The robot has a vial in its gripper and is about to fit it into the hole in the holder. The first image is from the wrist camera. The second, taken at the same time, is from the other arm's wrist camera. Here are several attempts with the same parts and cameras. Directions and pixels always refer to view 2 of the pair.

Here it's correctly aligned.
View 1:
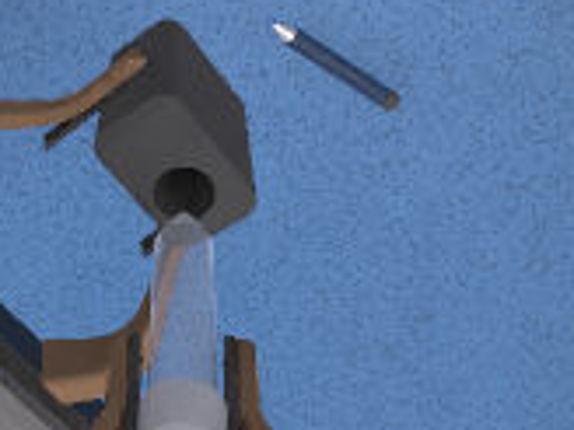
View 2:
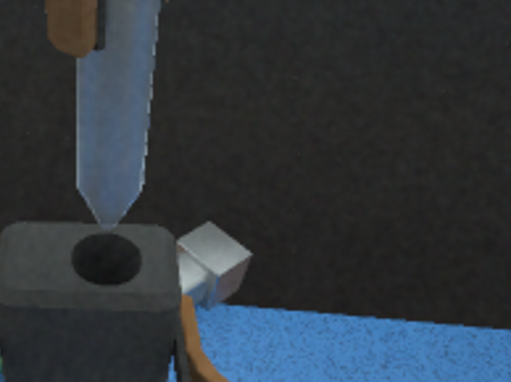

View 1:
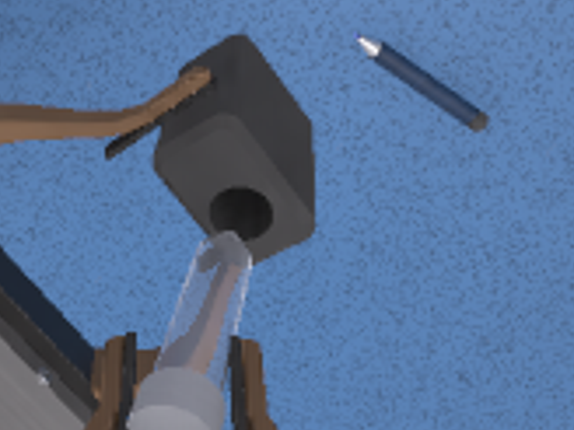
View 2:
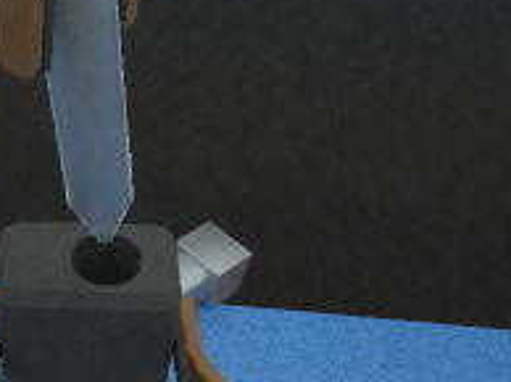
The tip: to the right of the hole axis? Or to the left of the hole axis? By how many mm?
0 mm
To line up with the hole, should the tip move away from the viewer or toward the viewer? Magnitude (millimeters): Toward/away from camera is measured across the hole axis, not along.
Away, 2 mm
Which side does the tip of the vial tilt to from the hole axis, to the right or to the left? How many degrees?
Right, 7°

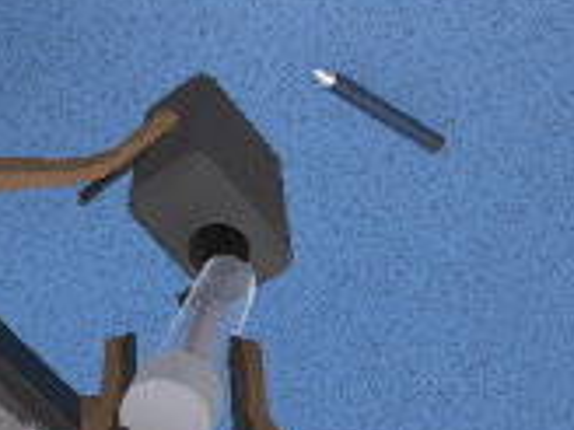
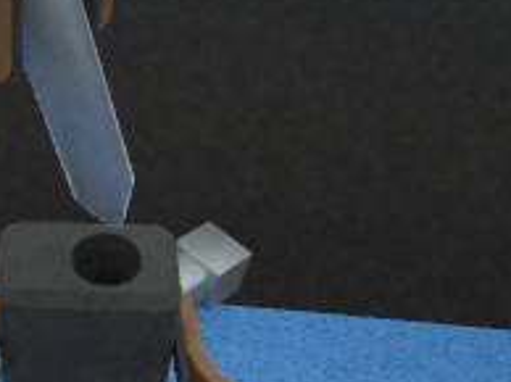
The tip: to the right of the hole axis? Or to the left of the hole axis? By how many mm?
Right, 2 mm
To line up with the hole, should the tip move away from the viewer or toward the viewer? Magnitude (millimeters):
Toward, 4 mm
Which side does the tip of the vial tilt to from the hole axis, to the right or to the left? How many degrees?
Right, 16°

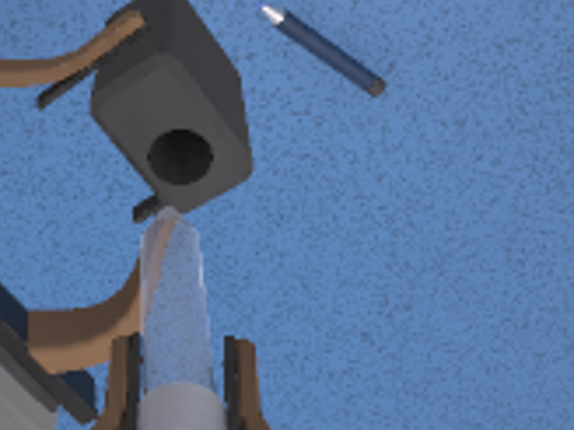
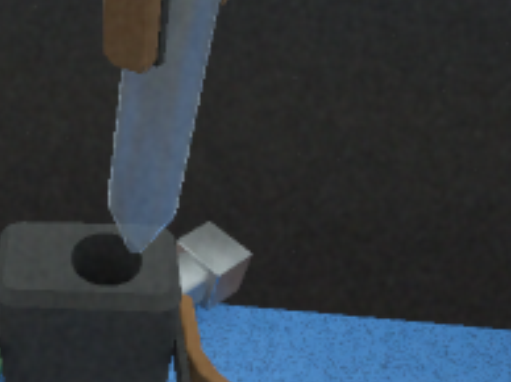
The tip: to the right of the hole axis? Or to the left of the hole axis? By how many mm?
Right, 6 mm
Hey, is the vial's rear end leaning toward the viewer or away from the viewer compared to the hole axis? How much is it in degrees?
Away, 1°
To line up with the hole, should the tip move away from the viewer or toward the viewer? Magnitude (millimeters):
Away, 6 mm
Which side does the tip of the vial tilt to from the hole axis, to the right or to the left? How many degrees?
Left, 3°

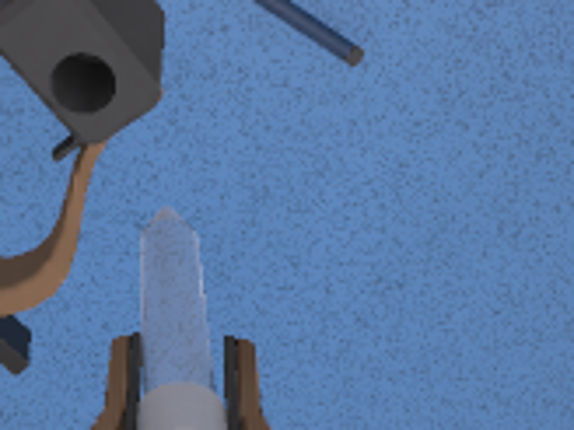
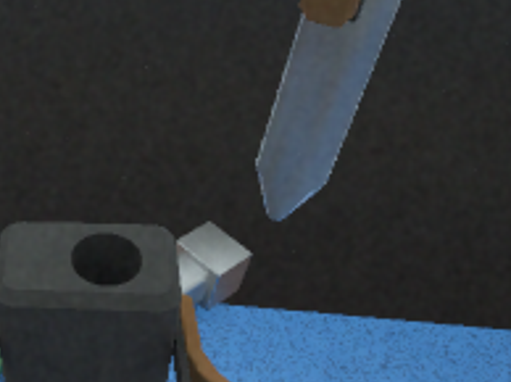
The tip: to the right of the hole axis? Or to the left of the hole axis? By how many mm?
Right, 31 mm
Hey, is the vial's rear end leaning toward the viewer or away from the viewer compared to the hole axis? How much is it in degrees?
Away, 2°
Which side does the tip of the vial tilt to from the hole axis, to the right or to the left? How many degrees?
Left, 3°

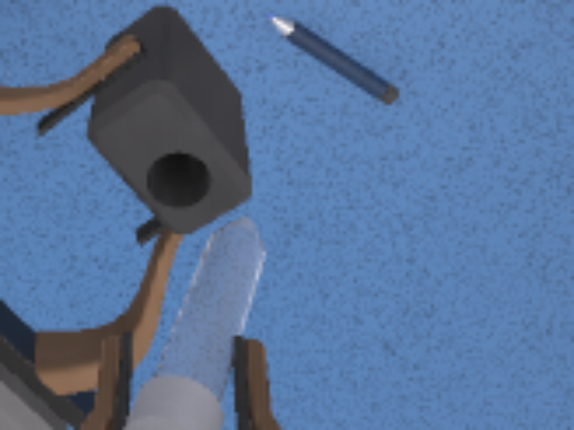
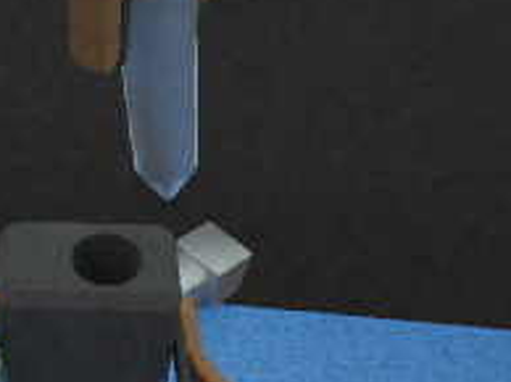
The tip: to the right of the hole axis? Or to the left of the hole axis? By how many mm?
Right, 11 mm
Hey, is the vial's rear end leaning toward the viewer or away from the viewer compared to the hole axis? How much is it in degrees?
Toward, 12°
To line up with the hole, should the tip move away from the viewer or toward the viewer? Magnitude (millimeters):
Toward, 11 mm
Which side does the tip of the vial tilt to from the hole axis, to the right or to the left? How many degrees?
Right, 7°
